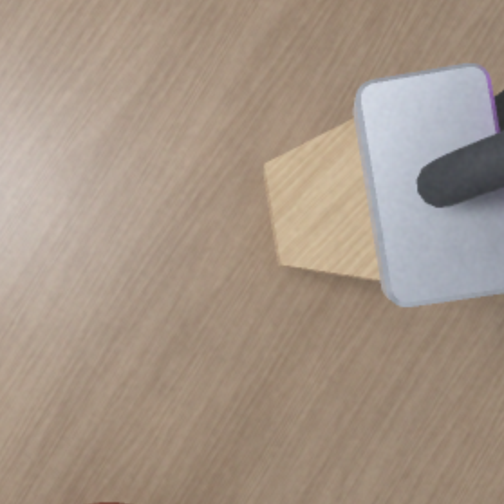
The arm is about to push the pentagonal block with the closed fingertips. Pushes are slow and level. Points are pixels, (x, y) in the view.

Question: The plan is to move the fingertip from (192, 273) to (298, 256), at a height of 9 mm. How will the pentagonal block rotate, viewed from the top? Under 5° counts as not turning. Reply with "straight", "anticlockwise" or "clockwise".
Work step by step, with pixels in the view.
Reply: In the view, it goes mostly right.
The center of mass is at (338, 206).
The push's line passes below the center of mass.
Pushing right, below the center of mass, turns it counterclockwise.
Answer: anticlockwise
